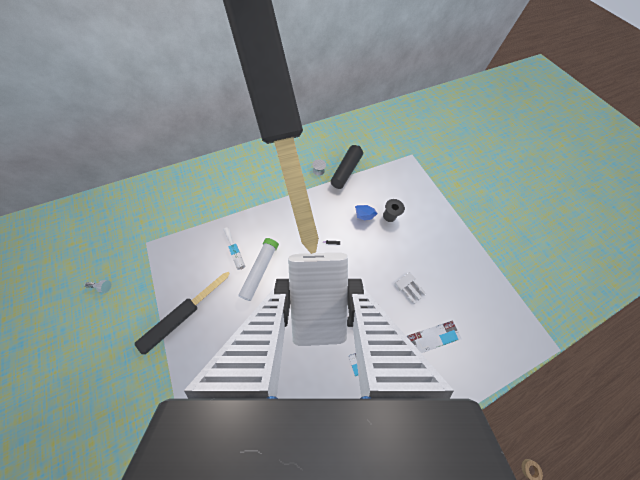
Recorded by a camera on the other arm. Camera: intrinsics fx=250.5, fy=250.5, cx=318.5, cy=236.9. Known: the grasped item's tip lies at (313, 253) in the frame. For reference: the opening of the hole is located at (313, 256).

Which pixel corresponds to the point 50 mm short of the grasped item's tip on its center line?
(291, 170)
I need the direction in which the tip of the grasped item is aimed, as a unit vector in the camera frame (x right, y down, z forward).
[0.24, 0.94, 0.24]
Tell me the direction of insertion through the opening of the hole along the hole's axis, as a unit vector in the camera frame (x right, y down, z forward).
[0.02, 0.96, 0.27]
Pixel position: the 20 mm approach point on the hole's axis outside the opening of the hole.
(312, 224)
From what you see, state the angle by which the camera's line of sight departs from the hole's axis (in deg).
70°
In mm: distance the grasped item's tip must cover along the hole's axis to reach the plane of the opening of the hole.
1.6 mm
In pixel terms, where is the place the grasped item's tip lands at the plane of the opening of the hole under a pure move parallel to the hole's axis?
(313, 255)
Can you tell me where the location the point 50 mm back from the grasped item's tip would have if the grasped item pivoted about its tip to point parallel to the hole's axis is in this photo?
(311, 168)
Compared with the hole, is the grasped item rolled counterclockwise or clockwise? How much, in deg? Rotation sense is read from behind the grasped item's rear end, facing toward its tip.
counterclockwise, 10°
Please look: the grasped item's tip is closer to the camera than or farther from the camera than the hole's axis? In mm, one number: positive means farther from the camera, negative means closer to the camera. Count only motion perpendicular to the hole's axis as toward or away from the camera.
2.1
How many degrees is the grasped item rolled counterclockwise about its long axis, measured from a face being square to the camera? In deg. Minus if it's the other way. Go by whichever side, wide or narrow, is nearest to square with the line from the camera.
8
